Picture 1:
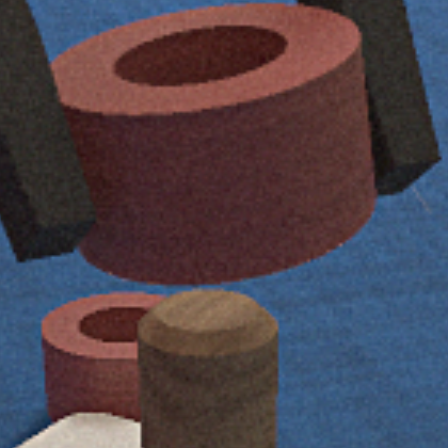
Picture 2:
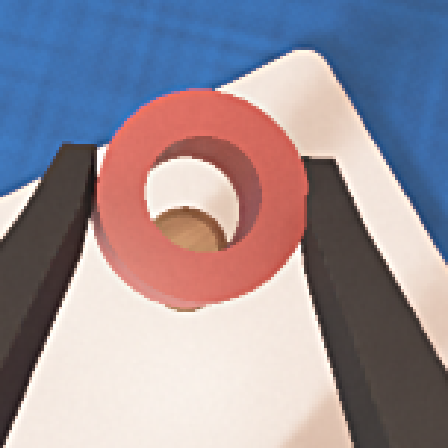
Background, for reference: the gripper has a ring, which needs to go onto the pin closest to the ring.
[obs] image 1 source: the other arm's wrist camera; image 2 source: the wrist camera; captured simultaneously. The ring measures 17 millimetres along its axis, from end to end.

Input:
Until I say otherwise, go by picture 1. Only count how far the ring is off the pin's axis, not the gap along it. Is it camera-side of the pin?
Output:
Yes.
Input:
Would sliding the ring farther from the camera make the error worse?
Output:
No
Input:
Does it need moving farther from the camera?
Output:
Yes.
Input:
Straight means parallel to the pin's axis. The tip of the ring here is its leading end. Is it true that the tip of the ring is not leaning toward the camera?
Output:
Yes
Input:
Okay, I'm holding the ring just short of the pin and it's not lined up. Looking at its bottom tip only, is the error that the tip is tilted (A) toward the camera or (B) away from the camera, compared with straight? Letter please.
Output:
B
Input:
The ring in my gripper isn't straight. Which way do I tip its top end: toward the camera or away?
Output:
Away from the camera.
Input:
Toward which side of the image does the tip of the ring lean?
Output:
Right
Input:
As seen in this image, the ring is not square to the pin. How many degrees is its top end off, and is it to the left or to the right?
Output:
8 degrees, to the left
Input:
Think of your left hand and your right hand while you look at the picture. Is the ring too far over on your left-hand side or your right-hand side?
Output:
It's too far over on the right-hand side.
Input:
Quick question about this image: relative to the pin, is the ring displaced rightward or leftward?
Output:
It's displaced rightward.
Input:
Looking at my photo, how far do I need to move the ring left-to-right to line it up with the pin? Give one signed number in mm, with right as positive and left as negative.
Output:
-2 mm
